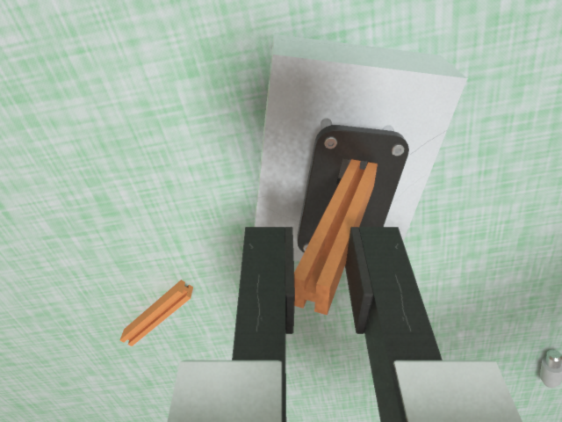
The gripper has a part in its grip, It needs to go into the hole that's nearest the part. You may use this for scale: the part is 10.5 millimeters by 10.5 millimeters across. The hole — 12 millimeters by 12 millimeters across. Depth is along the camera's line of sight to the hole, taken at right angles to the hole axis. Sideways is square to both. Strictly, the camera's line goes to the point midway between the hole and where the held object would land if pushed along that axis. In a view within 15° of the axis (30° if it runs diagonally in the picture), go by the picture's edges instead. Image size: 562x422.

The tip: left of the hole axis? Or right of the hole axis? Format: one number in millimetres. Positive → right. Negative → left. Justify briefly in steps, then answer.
Tip at (362, 173), hole at (353, 173)
Gap along the axis ≈ 2.2 mm
Pushed straight in, it lands at (361, 170)
Its miss has a component of 8.7 px right
Scale that way ≈ 2.44 px/mm
Offset = 8.7 / 2.44 = 3.6 mm
Final answer: 3.6
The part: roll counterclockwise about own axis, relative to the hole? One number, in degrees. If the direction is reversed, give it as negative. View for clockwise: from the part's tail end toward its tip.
7
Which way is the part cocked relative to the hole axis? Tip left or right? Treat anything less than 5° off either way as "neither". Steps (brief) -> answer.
Tip at (362, 173)
50 mm back along its center line: (332, 243)
If it were straight, that would be at (390, 255)
The difference has a component of 51.4 px left
At about 3.2 px/mm, that's 51.4 / 3.2 = 16.1 mm
Its tail end leans asin(16.1 / 50) = 19° that way, so its tip points right
Final answer: Right
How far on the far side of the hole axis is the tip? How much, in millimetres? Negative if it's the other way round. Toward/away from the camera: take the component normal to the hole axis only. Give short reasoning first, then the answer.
Tip at (362, 173), hole at (353, 173)
Gap along the axis ≈ 2.2 mm
Pushed straight in, it lands at (361, 170)
Its miss has a component of 0.1 px toward the camera
Scale that way ≈ 2.01 px/mm
Offset = 0.1 / 2.01 = 0.0 mm
Final answer: 0.0
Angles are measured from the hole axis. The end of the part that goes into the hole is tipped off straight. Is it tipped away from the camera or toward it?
away
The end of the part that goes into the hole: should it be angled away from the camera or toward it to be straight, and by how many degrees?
Toward the camera, 10°
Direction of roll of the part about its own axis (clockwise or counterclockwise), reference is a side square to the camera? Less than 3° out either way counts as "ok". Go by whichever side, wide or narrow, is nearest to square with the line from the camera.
Counterclockwise
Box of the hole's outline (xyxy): [336, 159, 371, 186]
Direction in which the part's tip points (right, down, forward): [0.35, -0.52, 0.78]
